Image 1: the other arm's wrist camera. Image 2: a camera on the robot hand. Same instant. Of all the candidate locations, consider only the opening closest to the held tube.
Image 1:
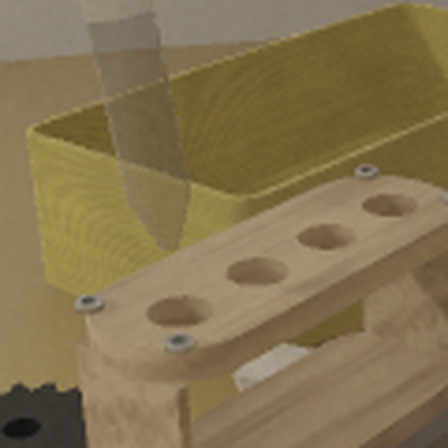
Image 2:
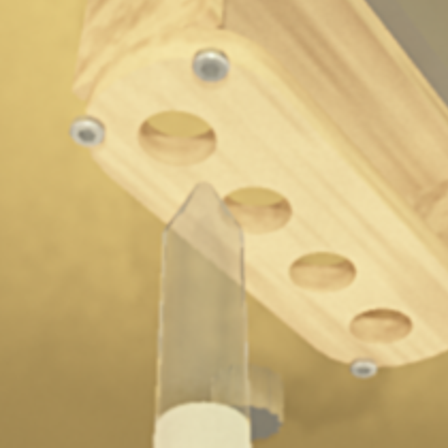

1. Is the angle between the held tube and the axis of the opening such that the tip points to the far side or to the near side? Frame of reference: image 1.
Near side

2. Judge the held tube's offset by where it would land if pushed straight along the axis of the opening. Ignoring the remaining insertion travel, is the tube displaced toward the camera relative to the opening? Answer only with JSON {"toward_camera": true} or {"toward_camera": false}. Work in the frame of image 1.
{"toward_camera": false}

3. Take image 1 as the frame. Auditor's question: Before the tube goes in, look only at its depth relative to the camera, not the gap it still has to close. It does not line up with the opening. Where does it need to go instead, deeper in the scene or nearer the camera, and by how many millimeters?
Nearer the camera, 5 mm

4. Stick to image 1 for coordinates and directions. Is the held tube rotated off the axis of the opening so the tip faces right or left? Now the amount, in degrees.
Right, 6°

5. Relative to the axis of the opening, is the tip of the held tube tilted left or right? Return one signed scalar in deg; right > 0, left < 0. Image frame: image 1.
6
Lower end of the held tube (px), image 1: [170, 249]
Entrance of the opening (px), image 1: [180, 311]
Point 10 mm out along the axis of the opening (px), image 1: [176, 267]
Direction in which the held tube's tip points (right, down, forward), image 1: [0.22, 0.87, 0.43]
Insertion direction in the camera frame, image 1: [0.11, 0.86, 0.49]
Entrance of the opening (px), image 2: [177, 139]
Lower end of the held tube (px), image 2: [203, 188]
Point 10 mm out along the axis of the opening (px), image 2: [173, 181]
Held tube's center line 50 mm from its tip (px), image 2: [202, 428]
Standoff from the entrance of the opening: 12 mm
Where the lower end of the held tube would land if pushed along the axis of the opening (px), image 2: [207, 138]
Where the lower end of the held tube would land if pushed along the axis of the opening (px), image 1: [174, 300]
